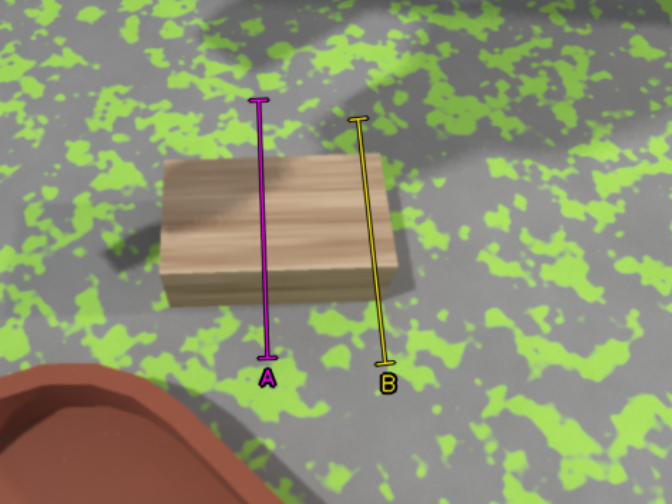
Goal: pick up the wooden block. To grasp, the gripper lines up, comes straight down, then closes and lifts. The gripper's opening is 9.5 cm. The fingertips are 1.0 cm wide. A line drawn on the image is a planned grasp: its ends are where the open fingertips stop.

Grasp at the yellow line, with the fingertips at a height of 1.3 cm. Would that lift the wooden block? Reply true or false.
true
